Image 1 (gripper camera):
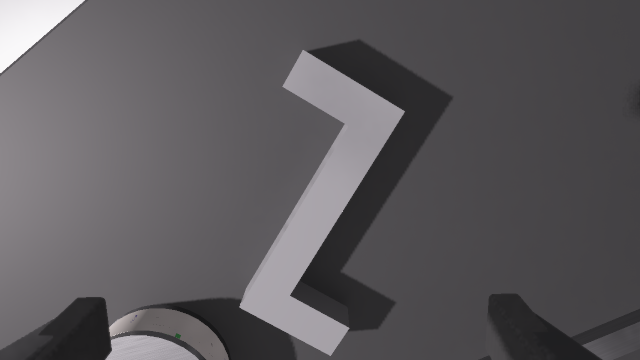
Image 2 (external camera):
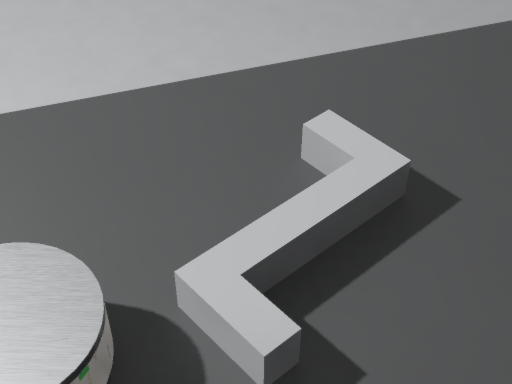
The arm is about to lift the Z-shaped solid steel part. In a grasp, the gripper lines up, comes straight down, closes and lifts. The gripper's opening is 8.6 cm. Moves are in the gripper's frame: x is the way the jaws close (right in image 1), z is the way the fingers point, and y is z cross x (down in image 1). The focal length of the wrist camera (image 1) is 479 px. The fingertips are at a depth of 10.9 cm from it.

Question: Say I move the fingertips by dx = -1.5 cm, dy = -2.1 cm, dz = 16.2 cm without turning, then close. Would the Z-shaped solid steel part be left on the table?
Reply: Yes

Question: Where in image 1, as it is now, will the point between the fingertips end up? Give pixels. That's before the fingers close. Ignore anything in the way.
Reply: (285, 134)

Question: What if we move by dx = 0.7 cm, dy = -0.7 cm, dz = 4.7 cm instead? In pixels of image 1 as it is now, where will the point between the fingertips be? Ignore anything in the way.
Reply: (326, 227)
